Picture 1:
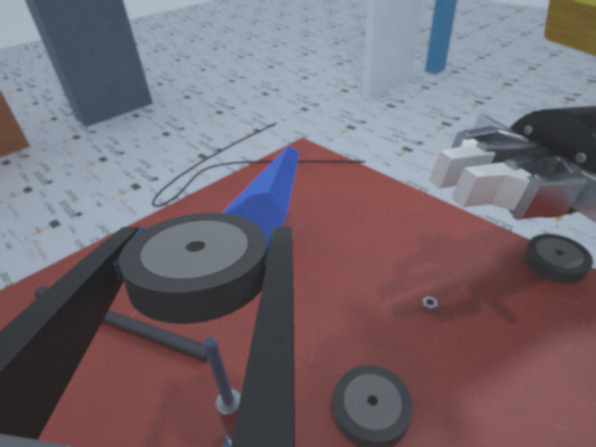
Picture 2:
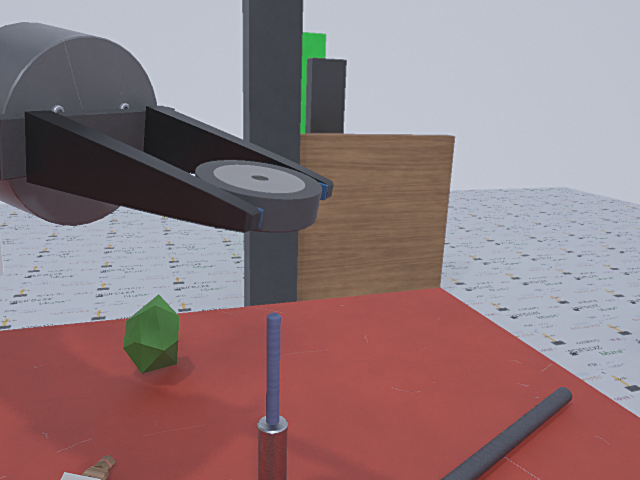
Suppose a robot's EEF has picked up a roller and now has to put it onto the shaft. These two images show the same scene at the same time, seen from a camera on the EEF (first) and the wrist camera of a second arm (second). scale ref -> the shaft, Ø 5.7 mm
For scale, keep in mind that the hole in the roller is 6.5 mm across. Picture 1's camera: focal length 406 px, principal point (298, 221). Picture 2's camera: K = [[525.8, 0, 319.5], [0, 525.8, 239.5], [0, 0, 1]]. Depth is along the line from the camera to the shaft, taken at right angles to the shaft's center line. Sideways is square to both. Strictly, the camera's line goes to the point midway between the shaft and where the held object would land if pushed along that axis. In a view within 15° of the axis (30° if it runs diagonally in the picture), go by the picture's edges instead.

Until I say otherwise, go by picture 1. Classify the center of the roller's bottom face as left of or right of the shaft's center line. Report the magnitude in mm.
Right, 3.8 mm
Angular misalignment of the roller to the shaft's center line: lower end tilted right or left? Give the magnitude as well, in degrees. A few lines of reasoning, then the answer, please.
Lower end at (200, 276)
10 mm back along its center line: (196, 252)
If it were straight, that would be at (194, 255)
The difference has a component of 3.1 px right
At about 3.2 px/mm, that's 3.1 / 3.2 = 1.0 mm
Its rear end leans asin(1.0 / 10) = 6° that way, so its lower end points left
=> Left, 6°
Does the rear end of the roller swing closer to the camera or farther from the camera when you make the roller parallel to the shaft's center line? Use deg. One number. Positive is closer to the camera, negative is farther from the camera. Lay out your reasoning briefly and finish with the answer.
If it were straight, the roller would be seen about 45° from end-on
It's seen about 54° from end-on
Its rear end leans 54 - 45 = 9° farther from the camera, so its lower end points closer to the camera
=> 9
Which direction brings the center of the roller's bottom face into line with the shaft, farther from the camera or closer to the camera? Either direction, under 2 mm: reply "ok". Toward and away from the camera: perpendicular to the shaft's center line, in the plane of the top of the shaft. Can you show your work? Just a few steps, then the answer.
Picture 1: lower end at (200, 276), shaft at (209, 341)
Picture 2: lower end at (255, 209), shaft at (273, 314)
Let g be the gap along the axis, d the offset away from picture 1's camera, and s the offset to the right in picture 1
s ≈ 3.8 mm
In picture 1 it looks 20.8 mm out along the axis: 0.6 g + 0.8 d - 0.01 s = 20.8
In picture 2 it looks 38.9 mm out along the axis: 0.92 g - 0.05 d - 0.4 s = 38.9
Solving: g = 43.6 mm, d = -6.6 mm
=> Farther
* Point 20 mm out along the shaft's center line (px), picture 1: (199, 310)
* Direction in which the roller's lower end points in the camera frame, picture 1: [0.02, 0.87, 0.49]
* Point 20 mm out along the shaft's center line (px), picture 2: (274, 267)
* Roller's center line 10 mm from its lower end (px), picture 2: (259, 184)
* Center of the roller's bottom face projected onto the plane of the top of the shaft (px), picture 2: (255, 317)
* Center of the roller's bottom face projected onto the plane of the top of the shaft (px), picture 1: (222, 350)
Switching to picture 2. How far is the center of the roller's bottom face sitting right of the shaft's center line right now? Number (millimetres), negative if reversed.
-7.2
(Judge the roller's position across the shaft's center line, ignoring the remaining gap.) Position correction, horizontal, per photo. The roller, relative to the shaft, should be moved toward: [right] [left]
Right
